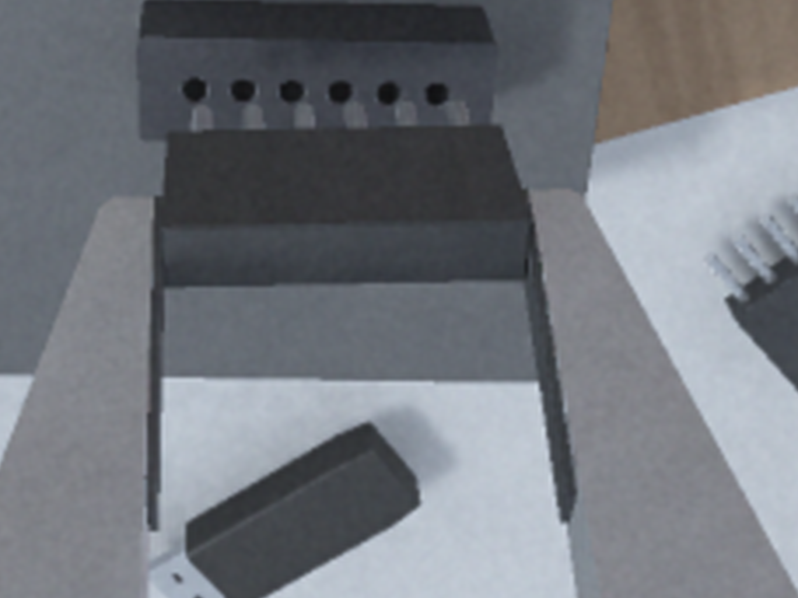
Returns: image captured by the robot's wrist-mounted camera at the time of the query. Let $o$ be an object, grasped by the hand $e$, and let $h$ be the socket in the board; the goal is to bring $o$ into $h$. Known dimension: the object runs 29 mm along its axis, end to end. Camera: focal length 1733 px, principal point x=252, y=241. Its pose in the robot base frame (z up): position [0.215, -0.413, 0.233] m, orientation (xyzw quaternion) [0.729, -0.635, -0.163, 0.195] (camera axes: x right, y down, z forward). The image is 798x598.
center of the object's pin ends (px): x=329, y=111
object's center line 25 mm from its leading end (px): x=343, y=233
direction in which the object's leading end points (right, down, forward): [-0.01, -0.49, 0.87]
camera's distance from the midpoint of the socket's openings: 18.2 cm
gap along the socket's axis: 8.1 mm
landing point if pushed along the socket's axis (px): x=325, y=78
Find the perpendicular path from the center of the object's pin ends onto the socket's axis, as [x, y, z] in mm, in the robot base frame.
[-1.8, 0.7, 0.0]
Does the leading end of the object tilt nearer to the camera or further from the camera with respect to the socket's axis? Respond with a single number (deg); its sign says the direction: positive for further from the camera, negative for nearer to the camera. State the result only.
0
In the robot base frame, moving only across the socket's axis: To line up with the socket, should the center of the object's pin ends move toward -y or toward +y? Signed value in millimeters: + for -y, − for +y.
-0.7
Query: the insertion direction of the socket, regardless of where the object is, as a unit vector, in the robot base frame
[0.00, 0.00, -1.00]
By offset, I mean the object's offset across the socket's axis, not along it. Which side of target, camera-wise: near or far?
Near.
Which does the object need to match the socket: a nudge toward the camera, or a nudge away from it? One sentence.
It needs a nudge away from the camera.
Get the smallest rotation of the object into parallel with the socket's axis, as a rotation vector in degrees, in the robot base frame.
[0, 0, 0]
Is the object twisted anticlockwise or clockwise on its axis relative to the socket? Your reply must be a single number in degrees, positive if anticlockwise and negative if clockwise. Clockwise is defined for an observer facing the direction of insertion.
+2
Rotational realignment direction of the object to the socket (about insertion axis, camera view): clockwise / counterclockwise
clockwise
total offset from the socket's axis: 2.0 mm
